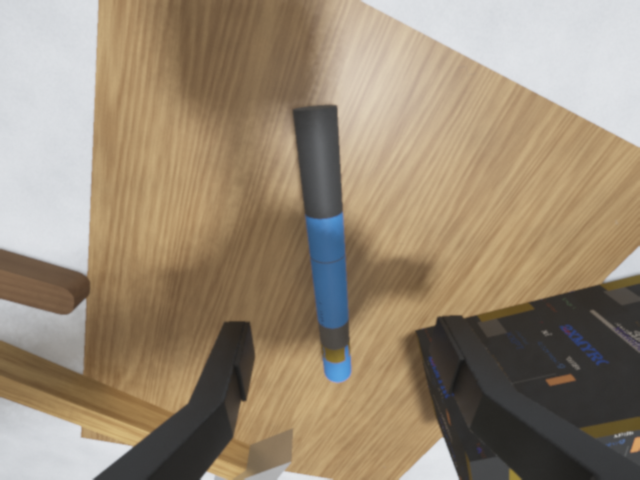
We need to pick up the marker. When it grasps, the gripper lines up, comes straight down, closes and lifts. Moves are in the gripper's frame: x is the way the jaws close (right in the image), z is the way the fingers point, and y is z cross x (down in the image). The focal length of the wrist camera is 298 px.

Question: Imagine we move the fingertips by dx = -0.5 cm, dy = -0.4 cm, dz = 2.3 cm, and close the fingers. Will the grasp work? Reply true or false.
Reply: false
